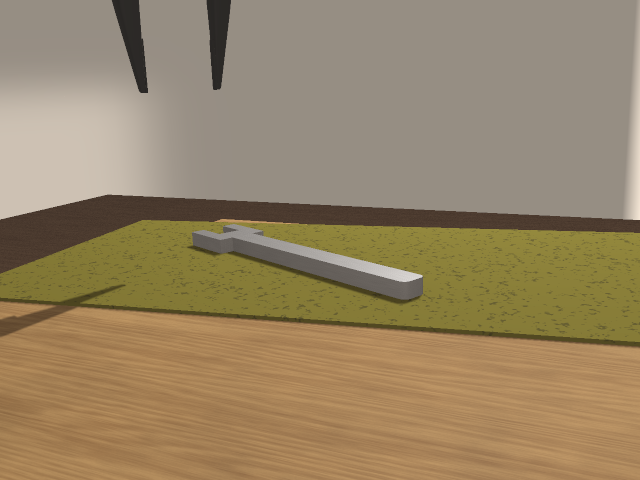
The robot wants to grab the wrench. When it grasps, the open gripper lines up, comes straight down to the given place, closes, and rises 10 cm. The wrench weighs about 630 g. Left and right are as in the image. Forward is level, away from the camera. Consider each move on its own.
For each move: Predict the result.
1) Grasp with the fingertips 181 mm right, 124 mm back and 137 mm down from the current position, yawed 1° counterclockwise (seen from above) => The fingers miss it, and close on air.
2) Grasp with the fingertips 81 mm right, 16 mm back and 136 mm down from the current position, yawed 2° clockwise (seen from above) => It's held firmly, and lifts cleanly.
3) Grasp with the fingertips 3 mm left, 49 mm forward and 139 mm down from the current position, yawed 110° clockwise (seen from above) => It slips out as the fingers close.
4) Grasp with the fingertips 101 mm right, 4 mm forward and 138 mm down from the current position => A finger hits the wrench on the way in.
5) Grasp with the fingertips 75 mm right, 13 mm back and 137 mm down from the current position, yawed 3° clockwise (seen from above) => It's held firmly, and lifts cleanly.
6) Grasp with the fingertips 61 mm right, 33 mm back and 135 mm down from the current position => A finger hits the wrench on the way in.
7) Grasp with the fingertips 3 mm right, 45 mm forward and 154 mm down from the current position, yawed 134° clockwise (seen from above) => A finger hits the table on the way in.
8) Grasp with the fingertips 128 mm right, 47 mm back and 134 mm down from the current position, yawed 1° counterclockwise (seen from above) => It swings in the fingers, since they grip too far from its center of mass.
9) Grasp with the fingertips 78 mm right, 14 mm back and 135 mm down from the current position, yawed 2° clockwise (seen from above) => It's held firmly, and lifts cleanly.
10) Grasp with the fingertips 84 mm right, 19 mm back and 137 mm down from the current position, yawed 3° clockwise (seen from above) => It's held firmly, and lifts cleanly.
